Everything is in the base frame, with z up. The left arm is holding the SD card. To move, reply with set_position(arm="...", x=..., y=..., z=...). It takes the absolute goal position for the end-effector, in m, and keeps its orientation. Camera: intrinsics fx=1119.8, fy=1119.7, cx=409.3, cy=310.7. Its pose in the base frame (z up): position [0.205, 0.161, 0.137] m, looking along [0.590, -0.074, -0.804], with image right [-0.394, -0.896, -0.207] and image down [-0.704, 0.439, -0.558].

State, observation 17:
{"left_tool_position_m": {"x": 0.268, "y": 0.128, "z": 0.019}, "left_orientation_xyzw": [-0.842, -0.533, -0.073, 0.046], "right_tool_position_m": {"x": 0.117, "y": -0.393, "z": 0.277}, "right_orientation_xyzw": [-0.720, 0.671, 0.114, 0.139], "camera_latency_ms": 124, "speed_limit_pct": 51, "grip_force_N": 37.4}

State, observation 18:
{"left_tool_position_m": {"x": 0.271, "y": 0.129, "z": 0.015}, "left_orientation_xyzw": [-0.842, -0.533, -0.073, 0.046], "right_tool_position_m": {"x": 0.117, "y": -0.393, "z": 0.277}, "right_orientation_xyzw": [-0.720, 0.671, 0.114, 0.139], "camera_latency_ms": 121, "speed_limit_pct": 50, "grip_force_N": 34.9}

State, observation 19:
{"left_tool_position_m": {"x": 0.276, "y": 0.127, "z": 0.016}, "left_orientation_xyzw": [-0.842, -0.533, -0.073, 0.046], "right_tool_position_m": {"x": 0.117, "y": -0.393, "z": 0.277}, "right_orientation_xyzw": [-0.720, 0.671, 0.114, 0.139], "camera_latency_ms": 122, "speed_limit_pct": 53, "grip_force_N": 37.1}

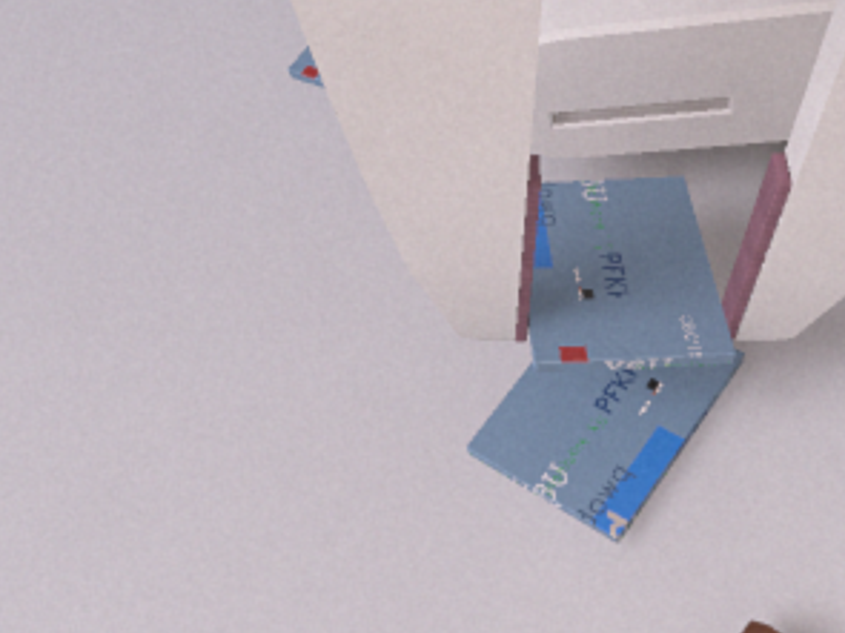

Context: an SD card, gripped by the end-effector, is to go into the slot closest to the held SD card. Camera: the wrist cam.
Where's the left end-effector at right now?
{"x": 0.276, "y": 0.127, "z": 0.016}
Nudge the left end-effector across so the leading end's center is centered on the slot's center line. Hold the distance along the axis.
set_position(arm="left", x=0.273, y=0.121, z=0.020)
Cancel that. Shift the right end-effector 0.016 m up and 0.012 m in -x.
set_position(arm="right", x=0.105, y=-0.393, z=0.293)
